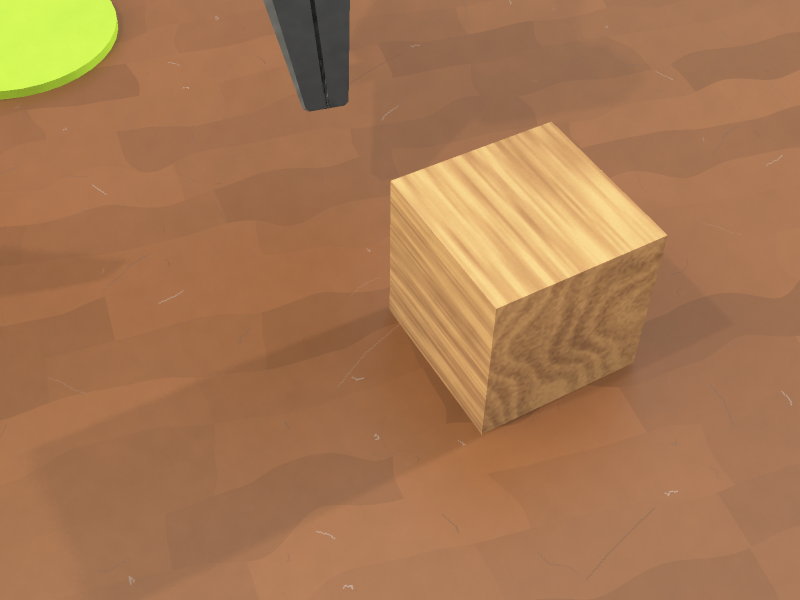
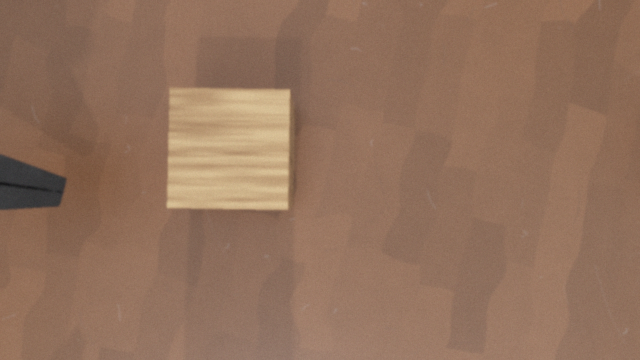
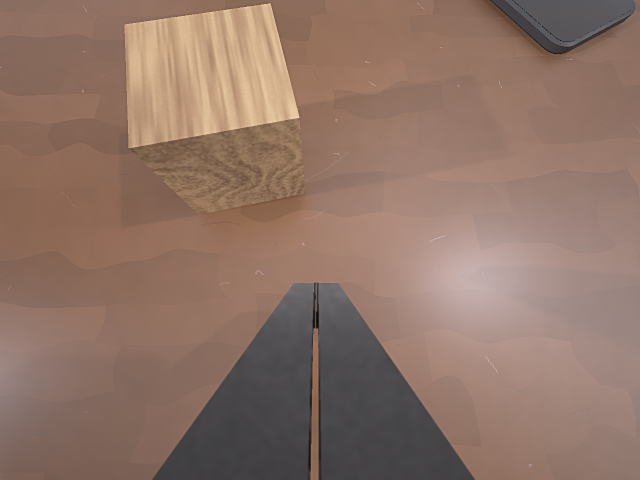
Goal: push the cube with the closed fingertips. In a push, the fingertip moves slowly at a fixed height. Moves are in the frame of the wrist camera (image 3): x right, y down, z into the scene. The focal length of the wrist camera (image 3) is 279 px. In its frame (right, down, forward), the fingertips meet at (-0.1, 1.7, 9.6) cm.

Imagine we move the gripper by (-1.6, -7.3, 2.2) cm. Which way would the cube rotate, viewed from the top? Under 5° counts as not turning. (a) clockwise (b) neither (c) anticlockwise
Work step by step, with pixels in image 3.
The push goes from (316, 290) to (279, 109).
In image 3, it goes mostly up.
The center of mass is at (229, 122). Projected to the push's height, it's at (220, 101).
The push's line passes right of the center of mass.
Pushing up, right of the center of mass, turns it counterclockwise.
Answer: c
